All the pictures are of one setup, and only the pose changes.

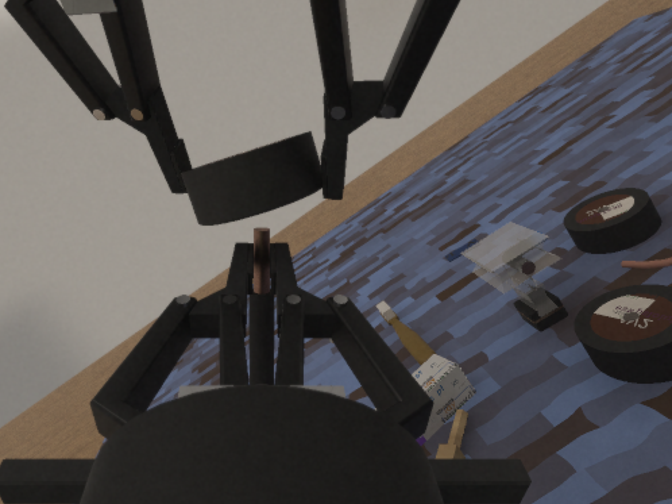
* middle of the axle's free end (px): [261, 229]
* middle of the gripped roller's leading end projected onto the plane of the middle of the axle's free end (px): [262, 228]
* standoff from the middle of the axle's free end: 10.2 mm

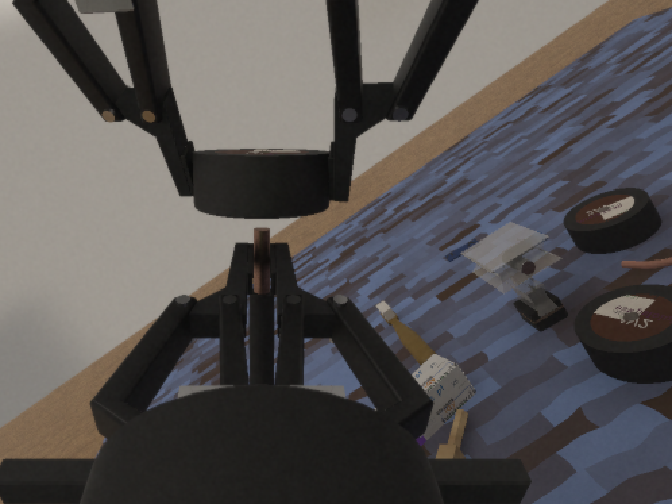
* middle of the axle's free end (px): [261, 229]
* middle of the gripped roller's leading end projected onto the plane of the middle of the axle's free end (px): [261, 229]
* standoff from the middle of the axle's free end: 9.3 mm

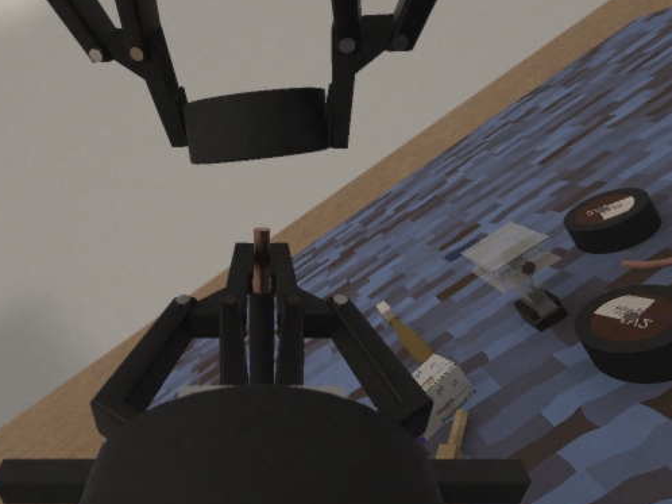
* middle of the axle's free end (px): [261, 229]
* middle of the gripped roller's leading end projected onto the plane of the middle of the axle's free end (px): [260, 230]
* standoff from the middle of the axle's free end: 29.1 mm

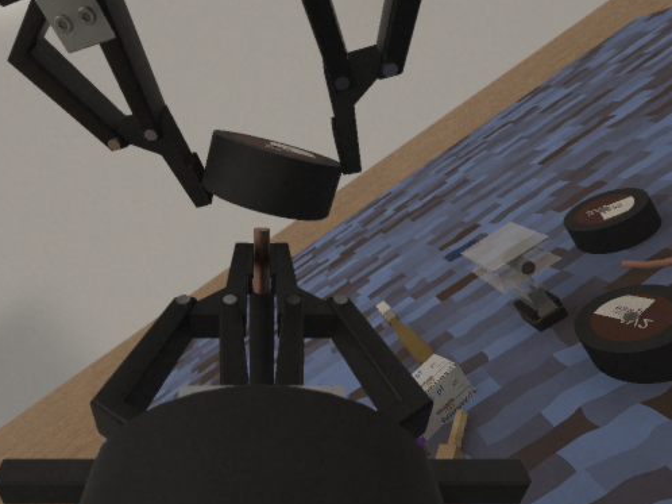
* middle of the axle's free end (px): [261, 229]
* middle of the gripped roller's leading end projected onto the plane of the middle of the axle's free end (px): [265, 226]
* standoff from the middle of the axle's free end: 11.5 mm
